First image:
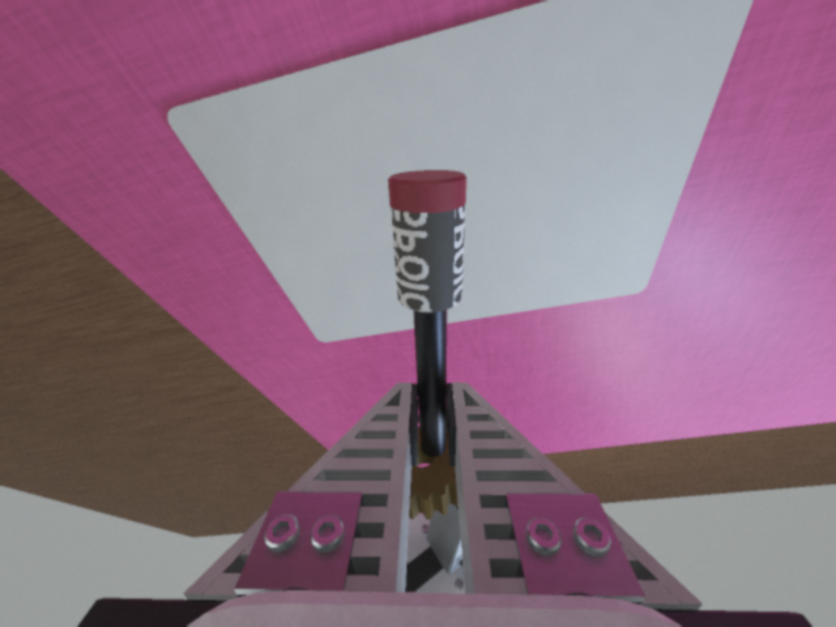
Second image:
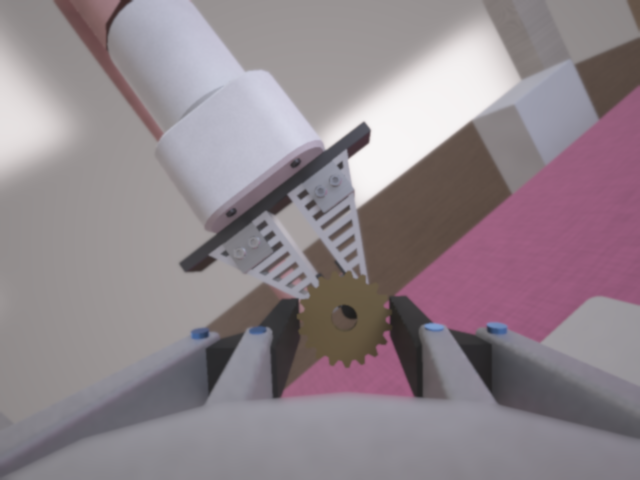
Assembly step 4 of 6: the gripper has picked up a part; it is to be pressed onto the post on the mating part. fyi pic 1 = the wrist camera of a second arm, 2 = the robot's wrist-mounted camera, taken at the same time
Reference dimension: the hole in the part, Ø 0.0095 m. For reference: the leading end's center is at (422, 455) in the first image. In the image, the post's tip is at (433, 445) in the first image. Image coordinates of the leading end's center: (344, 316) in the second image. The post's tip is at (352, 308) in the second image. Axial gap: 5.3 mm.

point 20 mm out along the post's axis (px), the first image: (434, 480)
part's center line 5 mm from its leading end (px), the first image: (423, 466)
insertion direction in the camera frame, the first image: [-0.04, -0.86, -0.50]
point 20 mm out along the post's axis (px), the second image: (354, 318)
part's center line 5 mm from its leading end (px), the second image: (344, 317)
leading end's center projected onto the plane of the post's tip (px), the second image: (344, 314)
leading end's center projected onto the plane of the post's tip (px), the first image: (421, 445)
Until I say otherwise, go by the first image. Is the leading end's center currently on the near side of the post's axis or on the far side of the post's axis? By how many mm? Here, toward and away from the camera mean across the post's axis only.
0.0 mm
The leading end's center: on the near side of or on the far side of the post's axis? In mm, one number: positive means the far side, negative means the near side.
0.0
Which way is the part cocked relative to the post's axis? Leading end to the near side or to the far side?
far side
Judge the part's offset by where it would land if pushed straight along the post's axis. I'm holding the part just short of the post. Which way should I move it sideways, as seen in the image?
Right.
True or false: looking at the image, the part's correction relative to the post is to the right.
True
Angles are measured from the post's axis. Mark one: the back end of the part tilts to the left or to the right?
right
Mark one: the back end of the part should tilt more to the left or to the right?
left
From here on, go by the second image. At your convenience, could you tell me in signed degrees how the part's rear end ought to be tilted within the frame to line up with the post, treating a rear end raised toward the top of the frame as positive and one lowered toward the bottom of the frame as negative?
-8°
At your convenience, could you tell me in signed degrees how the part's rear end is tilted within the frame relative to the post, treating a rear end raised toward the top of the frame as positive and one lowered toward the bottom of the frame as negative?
+8°
